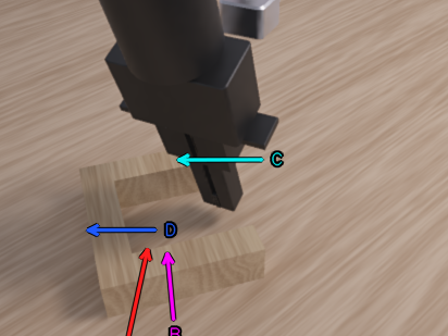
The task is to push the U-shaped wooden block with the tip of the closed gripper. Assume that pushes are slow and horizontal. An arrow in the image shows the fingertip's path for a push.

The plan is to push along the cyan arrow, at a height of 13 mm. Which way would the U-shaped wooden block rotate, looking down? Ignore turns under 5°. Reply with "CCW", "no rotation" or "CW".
CCW
